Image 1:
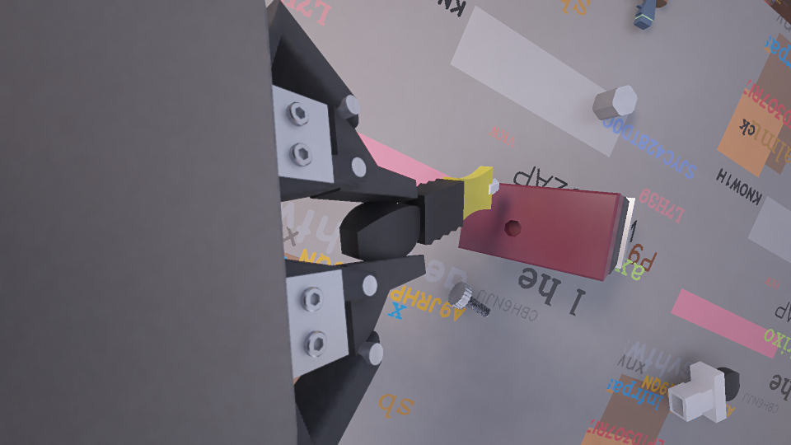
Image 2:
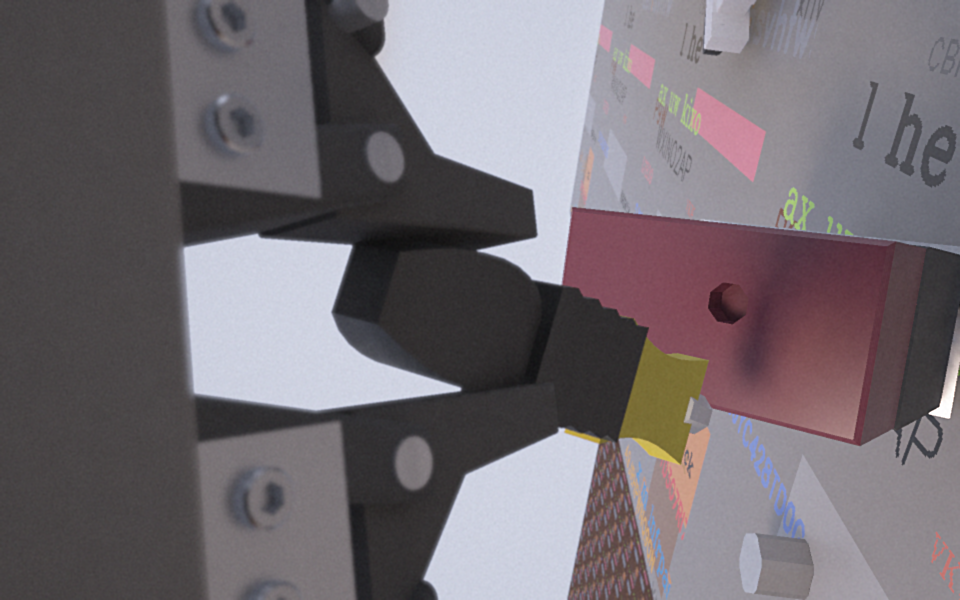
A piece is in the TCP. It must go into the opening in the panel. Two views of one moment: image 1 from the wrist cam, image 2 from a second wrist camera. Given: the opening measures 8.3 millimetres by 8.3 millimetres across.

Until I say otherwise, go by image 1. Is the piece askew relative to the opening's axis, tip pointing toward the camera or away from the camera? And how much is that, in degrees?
Toward, 1 degree

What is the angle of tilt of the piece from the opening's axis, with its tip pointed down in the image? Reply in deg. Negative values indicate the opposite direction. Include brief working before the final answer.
Tip at (491, 185)
50 mm back along its center line: (432, 209)
If it were straight, that would be at (435, 171)
The difference has a component of 37.8 px down in the image
At about 2.93 px/mm, that's 37.8 / 2.93 = 12.9 mm
Its tail end leans asin(12.9 / 50) = 15° that way, so its tip points up in the image
=> -15

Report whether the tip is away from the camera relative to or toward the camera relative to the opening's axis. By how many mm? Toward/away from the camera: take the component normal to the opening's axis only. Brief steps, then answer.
Image 1: tip at (491, 185), opening at (512, 228)
Image 2: tip at (692, 413), opening at (727, 303)
Let g be the gap along the axis, d the offset away from image 1's camera, and s the offset downward in image 1
s ≈ -19.8 mm
In image 1 it looks 8.0 mm out along the axis: 0.31 g + 0.93 d + 0.18 s = 8.0
In image 2 it looks 6.3 mm out along the axis: 0.37 g - 0.92 d - 0.13 s = 6.3
Solving: g = 22.4 mm, d = 5.0 mm
=> Away, 5.0 mm

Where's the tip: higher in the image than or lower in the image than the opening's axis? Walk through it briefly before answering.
Tip at (491, 185), opening at (512, 228)
Gap along the axis ≈ 22.2 mm
Pushed straight in, it lands at (508, 189)
Its miss has a component of 38.5 px up in the image
Scale that way ≈ 1.95 px/mm
Offset = 38.5 / 1.95 = 19.7 mm
=> Higher
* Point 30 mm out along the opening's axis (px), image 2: (662, 303)
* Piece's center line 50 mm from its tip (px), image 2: (558, 360)
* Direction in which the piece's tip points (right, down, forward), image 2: [0.57, 0.25, 0.78]
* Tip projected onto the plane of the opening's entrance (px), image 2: (738, 401)
